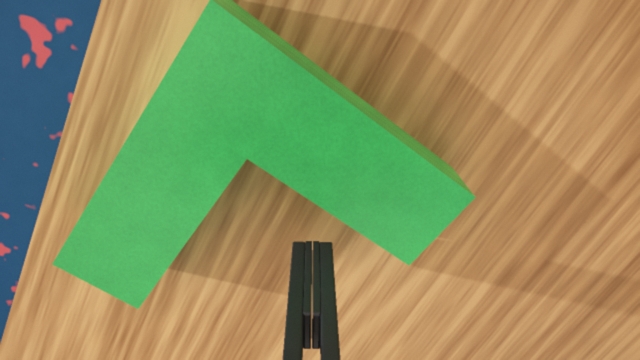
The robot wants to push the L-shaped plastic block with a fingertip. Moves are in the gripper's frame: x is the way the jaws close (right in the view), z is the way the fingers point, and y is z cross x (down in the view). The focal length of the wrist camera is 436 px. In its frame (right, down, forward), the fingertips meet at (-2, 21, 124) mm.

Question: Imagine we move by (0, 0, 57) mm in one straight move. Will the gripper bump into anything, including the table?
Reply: Yes

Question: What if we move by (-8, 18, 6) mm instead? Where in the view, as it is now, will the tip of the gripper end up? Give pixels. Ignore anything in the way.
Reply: (284, 293)

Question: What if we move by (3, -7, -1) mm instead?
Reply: (324, 237)
